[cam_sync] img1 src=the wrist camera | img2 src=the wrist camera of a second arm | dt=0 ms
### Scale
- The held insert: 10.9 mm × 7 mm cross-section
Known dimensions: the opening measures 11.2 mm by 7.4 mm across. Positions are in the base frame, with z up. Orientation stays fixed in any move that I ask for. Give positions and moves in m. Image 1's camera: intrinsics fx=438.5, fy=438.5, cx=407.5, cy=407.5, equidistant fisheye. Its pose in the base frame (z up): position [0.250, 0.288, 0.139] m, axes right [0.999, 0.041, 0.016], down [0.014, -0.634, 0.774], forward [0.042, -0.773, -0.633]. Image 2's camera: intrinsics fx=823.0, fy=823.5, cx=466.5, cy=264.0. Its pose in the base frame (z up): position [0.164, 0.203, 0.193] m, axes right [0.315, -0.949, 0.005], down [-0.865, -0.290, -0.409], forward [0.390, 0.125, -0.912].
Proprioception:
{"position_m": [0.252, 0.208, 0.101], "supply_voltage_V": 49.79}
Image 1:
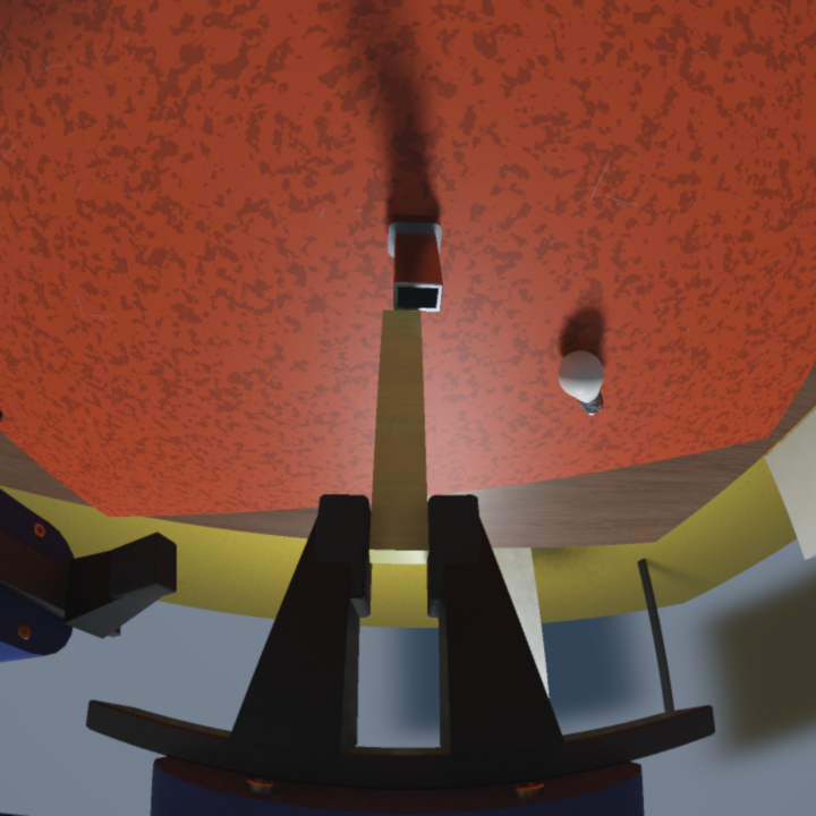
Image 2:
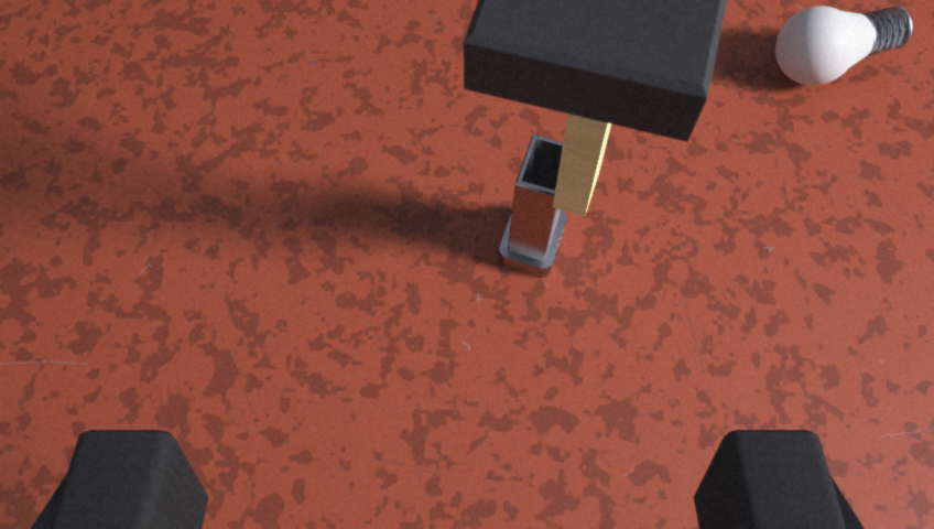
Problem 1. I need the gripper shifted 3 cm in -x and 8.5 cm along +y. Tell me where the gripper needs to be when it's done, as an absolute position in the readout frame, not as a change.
[0.222, 0.293, 0.101]
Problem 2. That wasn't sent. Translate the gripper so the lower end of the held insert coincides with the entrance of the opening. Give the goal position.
[0.256, 0.216, 0.101]
